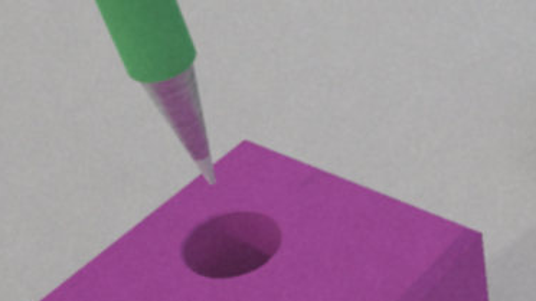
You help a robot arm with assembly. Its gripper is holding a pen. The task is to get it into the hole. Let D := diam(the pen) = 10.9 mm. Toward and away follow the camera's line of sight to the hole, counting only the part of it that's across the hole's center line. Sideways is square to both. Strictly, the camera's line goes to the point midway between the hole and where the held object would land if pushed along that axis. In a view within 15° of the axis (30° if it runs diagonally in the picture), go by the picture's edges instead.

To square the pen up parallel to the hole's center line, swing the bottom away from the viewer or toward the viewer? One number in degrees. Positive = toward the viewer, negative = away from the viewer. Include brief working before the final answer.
Bottom at [212, 182]
30 mm back along its center line: [151, 37]
If it were straight, that would be at [166, 30]
The difference has a component of 2.6 px toward the viewer
At about 3.32 px/mm, that's 2.6 / 3.32 = 0.8 mm
Its upper end leans asin(0.8 / 30) = 2° that way, so its bottom points away from the viewer
Final answer: 2
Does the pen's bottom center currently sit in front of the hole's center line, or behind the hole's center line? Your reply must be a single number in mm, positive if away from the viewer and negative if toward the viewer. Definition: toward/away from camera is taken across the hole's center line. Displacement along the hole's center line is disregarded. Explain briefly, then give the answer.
Bottom at [212, 182], hole at [232, 242]
Gap along the axis ≈ 11.3 mm
Pushed straight in, it lands at [227, 231]
Its miss has a component of 11.7 px away from the viewer
Scale that way ≈ 3.67 px/mm
Offset = 11.7 / 3.67 = 3.2 mm
Final answer: 3.2
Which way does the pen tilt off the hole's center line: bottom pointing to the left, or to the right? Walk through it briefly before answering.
Bottom at [212, 182]
30 mm back along its center line: [151, 37]
If it were straight, that would be at [166, 30]
The difference has a component of 16.2 px to the left
At about 6.83 px/mm, that's 16.2 / 6.83 = 2.4 mm
Its upper end leans asin(2.4 / 30) = 5° that way, so its bottom points to the right
Final answer: right
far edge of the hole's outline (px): [223, 212]
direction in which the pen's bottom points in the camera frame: [0.13, 0.72, 0.68]
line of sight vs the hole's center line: 50 degrees
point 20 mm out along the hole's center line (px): [205, 151]
